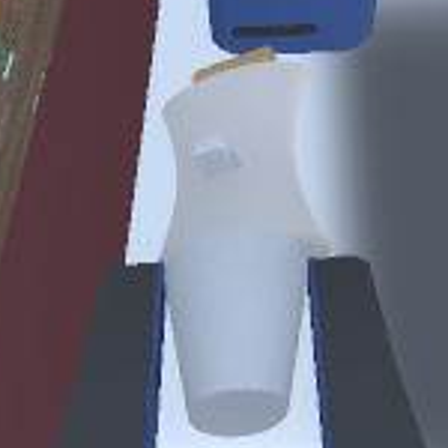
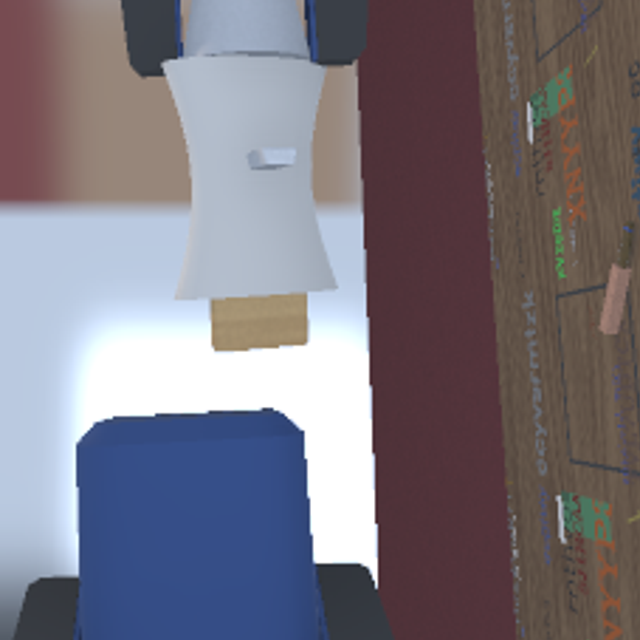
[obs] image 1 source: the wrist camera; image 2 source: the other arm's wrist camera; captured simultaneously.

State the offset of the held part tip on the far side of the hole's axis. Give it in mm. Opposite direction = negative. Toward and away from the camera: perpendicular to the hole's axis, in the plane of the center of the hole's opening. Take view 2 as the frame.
-1.7
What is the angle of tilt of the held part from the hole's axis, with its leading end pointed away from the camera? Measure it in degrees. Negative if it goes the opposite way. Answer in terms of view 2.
8
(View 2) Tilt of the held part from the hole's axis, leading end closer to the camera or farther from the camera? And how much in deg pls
8 degrees farther
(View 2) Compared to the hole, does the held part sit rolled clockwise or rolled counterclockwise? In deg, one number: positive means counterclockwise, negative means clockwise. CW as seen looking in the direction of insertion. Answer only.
21
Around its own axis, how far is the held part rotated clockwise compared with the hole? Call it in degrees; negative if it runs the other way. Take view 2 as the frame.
-21
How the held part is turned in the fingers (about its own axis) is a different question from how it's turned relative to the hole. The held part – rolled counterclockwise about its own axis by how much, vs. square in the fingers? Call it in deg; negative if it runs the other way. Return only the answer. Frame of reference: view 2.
21
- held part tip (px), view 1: [233, 62]
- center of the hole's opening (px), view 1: [274, 31]
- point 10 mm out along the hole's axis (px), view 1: [278, 77]
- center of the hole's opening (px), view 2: [213, 412]
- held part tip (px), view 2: [261, 348]
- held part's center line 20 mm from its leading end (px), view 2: [253, 199]
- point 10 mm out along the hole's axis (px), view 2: [209, 338]
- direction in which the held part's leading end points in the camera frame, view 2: [0.05, 1.00, -0.01]
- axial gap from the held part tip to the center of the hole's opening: 8.2 mm
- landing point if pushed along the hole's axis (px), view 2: [266, 410]
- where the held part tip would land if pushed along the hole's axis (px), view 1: [232, 25]
